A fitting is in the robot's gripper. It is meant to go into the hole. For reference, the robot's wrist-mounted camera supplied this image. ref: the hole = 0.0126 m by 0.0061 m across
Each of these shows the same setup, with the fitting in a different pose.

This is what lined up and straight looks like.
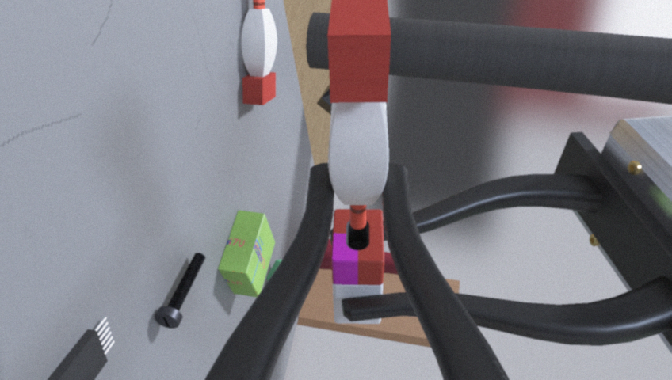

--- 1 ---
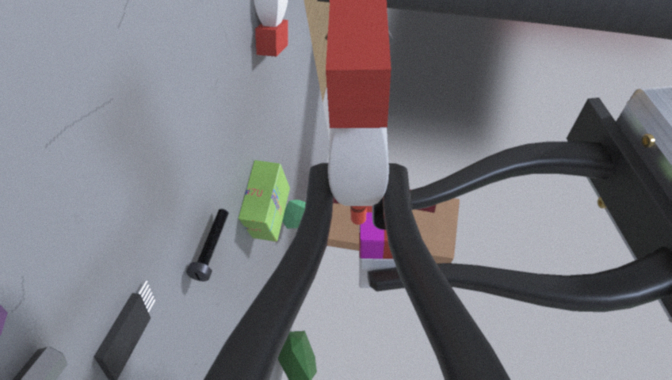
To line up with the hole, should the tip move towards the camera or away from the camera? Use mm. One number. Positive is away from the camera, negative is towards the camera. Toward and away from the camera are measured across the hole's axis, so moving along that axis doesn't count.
7.6
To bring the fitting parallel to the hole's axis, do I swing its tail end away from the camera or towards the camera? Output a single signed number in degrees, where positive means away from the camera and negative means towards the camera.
0.0

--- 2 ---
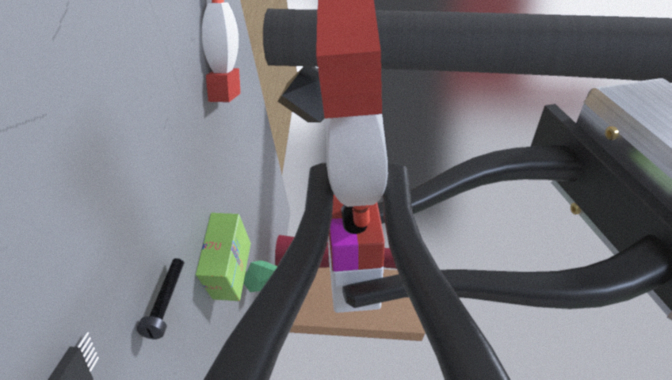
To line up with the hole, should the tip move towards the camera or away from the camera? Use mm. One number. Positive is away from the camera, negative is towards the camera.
-1.0
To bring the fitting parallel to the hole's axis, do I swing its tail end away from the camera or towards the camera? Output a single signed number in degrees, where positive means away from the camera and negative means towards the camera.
5.4

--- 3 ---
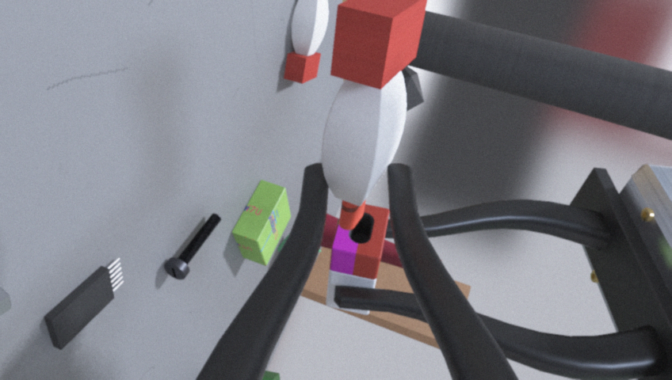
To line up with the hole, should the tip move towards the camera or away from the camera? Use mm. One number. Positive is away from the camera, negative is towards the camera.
8.1
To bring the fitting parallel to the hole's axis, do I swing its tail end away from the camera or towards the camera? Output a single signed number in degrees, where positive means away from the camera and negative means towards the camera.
-9.6

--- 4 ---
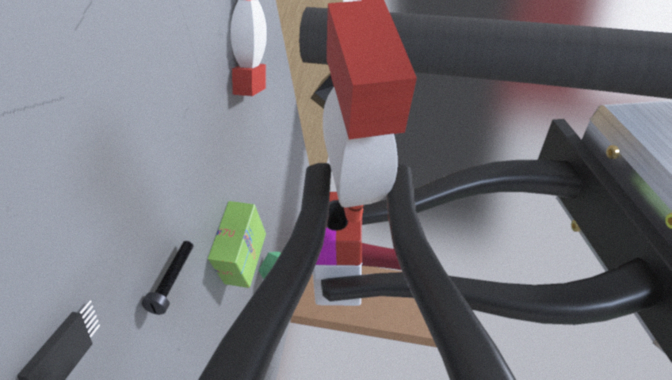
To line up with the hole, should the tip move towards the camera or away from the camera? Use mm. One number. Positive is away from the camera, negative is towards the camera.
1.7
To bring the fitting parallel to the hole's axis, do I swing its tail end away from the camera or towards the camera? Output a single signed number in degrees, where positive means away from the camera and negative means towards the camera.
12.8

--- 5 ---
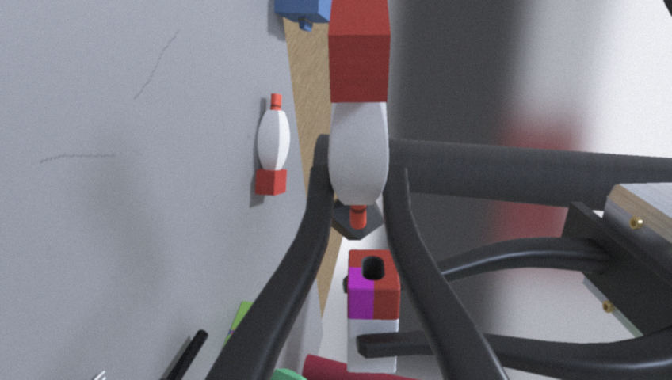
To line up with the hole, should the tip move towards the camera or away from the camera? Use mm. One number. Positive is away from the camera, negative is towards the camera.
-0.5
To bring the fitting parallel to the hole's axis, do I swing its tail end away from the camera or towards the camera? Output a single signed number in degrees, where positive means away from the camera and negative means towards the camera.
17.2

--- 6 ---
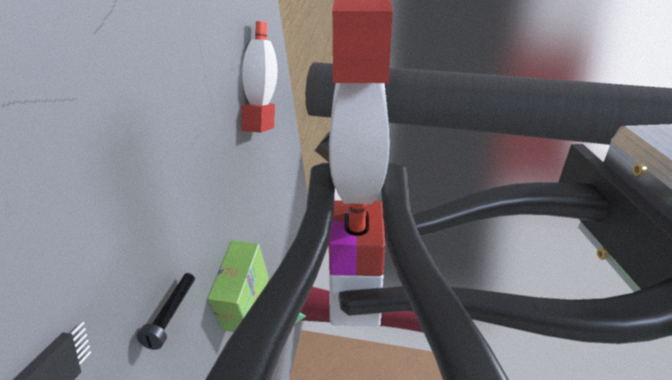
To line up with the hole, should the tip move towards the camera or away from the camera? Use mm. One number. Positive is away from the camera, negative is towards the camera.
-0.2
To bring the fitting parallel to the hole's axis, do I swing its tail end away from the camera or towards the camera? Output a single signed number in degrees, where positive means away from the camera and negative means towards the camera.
0.1

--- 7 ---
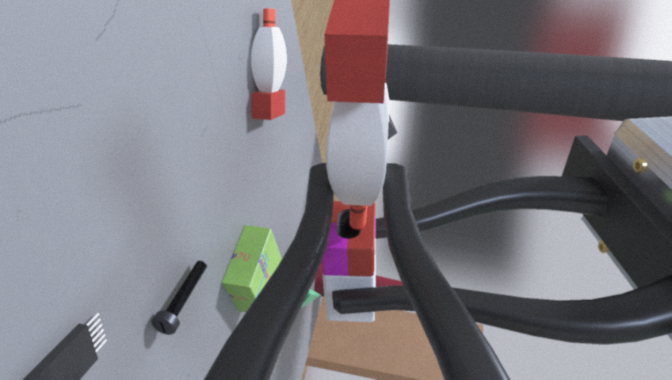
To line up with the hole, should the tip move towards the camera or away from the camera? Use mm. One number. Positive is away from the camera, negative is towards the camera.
0.3
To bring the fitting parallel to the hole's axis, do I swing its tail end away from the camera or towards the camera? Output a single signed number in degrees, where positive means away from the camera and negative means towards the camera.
5.0
